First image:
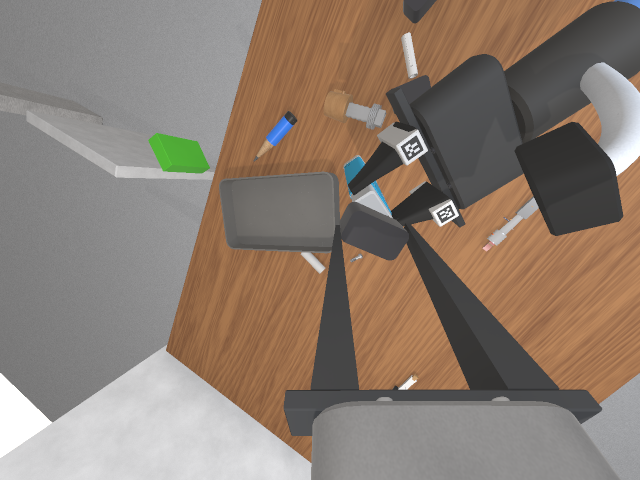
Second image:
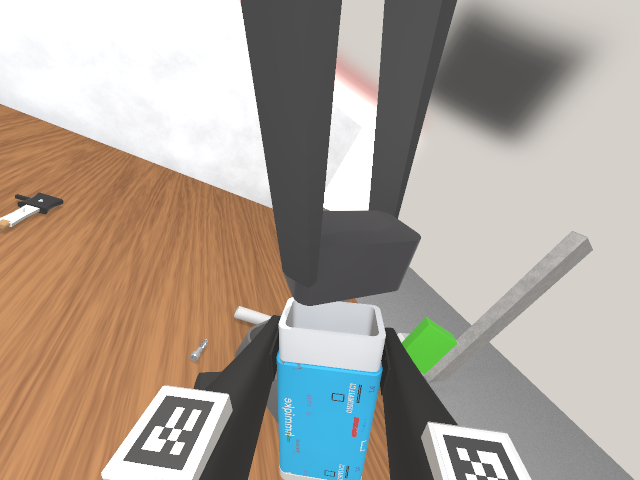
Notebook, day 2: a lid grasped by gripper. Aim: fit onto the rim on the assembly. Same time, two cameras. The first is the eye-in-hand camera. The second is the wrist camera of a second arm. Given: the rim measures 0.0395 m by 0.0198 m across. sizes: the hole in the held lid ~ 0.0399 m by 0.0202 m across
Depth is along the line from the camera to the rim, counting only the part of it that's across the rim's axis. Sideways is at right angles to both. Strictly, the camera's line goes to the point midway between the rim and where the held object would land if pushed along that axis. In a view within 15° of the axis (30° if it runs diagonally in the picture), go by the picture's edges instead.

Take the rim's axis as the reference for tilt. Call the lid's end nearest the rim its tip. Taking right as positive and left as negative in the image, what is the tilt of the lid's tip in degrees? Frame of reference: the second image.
-8°
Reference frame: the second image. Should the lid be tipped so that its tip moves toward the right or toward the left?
Its tip should move toward the right.
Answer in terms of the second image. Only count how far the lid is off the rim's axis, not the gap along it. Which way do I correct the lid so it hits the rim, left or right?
left
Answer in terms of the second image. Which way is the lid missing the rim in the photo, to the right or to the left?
It's missing it to the right.
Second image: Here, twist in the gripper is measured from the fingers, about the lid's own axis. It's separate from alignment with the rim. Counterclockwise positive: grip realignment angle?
+26°
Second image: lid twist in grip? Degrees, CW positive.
+26°
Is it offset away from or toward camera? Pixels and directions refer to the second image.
Away
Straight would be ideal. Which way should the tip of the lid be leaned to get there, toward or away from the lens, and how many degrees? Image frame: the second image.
Toward the lens, 8°
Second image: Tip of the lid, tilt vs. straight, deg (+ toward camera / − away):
-8°
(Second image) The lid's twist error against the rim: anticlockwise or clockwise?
The twist error is anticlockwise.
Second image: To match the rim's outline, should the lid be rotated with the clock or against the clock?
with
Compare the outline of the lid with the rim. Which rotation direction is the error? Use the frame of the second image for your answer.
Counterclockwise
